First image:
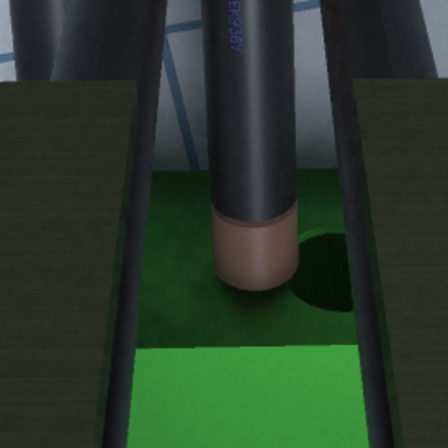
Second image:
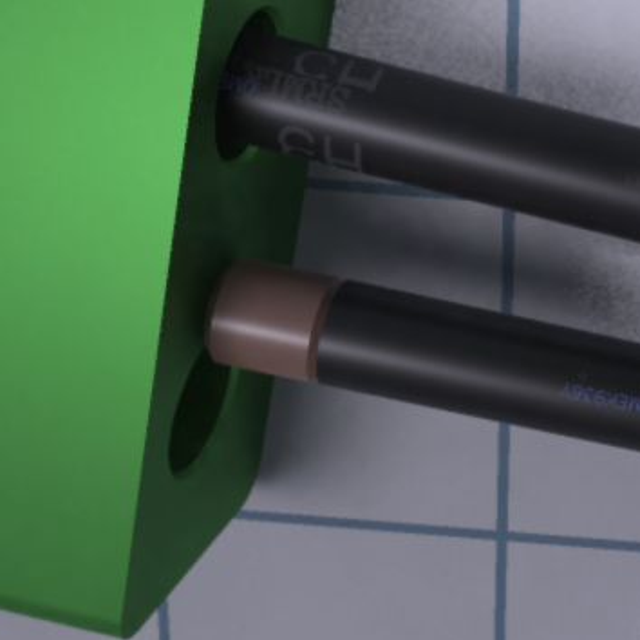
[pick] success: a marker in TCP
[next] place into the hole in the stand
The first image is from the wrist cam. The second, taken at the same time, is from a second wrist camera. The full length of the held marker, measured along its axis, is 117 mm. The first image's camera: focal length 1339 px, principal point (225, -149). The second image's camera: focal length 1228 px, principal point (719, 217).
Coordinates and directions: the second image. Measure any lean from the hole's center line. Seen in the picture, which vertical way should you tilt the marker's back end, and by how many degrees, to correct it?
Down, 2°
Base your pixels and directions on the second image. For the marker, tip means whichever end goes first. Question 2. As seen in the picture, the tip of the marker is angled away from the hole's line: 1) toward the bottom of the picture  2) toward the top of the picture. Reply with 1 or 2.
1
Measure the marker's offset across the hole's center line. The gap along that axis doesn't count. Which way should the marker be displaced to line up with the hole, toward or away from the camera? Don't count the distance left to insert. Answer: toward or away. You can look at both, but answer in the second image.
away
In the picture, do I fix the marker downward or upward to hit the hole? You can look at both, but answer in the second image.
Fix it downward in the picture.
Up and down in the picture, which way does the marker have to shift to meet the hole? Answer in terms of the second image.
Down
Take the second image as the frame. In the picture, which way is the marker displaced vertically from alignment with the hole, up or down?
Up
